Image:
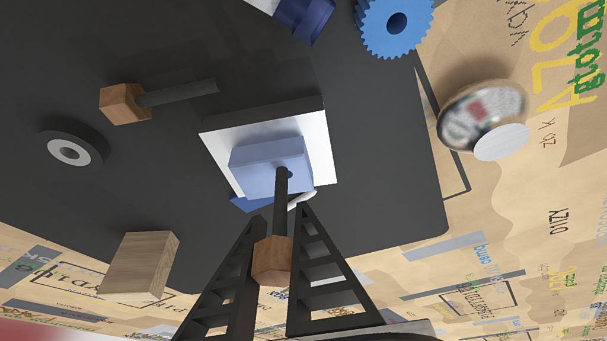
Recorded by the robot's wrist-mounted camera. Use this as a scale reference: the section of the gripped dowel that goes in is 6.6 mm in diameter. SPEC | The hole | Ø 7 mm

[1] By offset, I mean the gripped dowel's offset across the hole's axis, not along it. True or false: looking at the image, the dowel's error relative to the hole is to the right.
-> False

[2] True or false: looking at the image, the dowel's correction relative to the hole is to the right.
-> True

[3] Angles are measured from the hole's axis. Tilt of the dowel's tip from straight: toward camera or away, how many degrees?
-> Toward, 2°

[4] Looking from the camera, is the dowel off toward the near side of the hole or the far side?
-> Near side

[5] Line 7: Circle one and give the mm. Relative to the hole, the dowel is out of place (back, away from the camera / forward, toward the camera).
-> Forward, toward the camera, 4 mm
